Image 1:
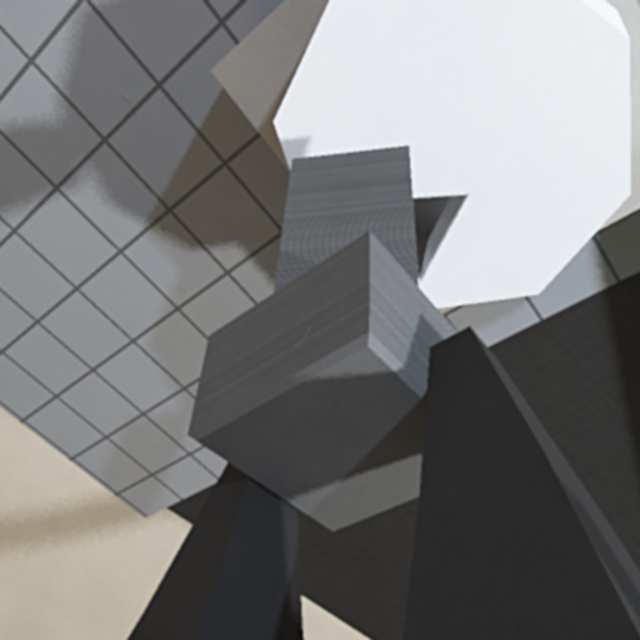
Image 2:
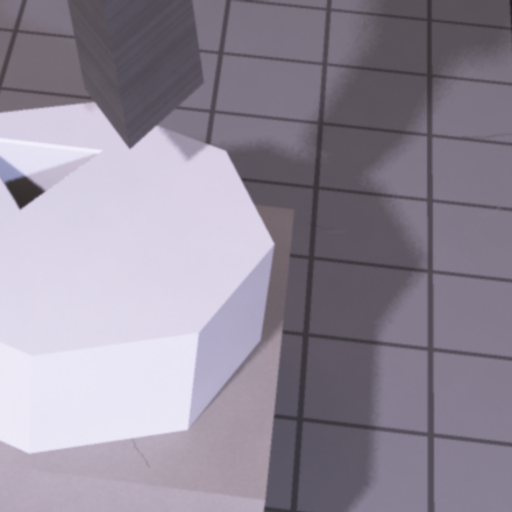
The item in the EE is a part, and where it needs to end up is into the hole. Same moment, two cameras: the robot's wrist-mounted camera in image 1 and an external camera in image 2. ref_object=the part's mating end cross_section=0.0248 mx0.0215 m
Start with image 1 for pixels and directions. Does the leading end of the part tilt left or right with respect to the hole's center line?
Left
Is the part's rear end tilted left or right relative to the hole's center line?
Right
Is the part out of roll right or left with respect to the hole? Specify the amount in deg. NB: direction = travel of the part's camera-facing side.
1° right
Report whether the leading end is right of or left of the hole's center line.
Left
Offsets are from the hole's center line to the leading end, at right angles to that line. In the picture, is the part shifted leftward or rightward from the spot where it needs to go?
It's shifted leftward.
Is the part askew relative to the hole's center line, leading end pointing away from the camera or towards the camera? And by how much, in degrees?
5° towards
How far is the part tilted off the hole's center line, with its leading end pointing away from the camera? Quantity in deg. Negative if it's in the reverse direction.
-5
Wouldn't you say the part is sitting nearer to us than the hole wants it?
Yes
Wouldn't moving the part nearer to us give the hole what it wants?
No
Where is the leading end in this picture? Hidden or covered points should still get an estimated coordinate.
(355,180)
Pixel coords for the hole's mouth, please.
(415,227)
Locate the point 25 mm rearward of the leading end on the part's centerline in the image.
(353,249)
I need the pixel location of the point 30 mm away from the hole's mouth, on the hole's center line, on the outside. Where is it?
(400,288)
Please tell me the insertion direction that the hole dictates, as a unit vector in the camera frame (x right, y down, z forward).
[0.15, -0.68, 0.72]
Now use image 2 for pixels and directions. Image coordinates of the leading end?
(140,111)
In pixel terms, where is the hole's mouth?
(32,164)
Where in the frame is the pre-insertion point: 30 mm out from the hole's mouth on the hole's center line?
(35,41)
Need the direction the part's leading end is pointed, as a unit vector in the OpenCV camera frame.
[0.17, 0.70, 0.70]
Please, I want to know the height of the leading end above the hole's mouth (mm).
17.3
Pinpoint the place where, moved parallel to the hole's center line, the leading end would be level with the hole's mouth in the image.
(134,181)
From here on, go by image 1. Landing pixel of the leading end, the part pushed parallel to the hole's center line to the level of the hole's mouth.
(367,150)
